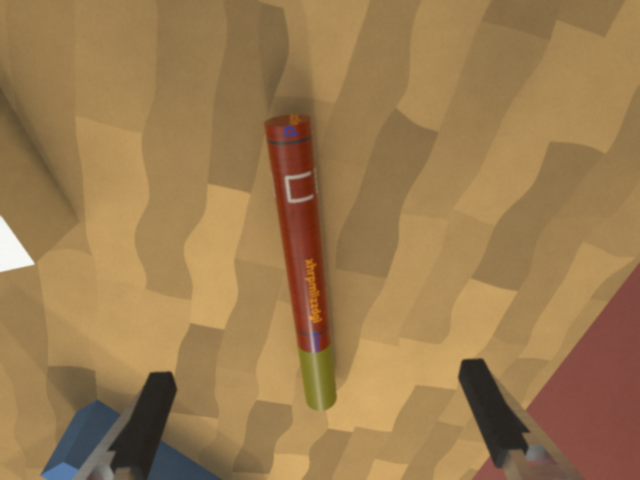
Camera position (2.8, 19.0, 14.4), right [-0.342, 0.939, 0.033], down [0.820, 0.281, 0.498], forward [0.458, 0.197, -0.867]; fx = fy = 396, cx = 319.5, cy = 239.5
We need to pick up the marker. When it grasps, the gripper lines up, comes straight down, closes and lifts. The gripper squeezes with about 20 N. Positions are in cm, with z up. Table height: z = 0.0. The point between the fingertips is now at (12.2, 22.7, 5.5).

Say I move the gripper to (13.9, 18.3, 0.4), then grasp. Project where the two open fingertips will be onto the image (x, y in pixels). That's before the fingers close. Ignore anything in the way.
(98, 287) and (310, 279)

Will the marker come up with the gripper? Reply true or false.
false

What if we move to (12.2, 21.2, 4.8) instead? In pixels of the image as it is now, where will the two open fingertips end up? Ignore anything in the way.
(136, 354) and (413, 343)

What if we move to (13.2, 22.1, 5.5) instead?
(153, 395) and (429, 383)
